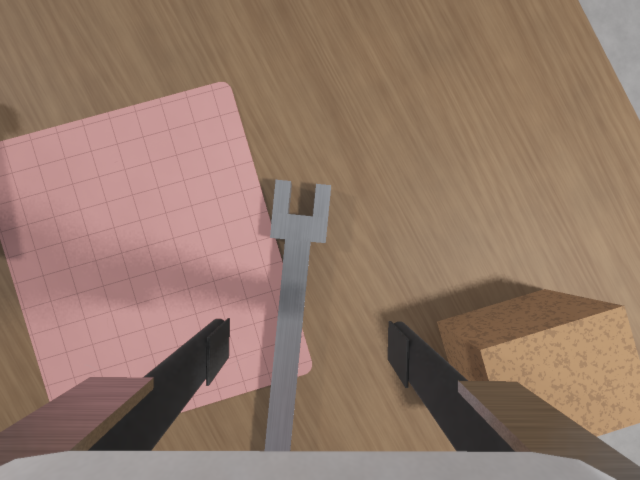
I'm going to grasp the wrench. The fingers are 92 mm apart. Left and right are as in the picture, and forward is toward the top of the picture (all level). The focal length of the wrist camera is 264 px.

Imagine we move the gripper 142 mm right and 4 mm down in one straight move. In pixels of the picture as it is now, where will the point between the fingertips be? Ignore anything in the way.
[540, 334]

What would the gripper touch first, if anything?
Nothing
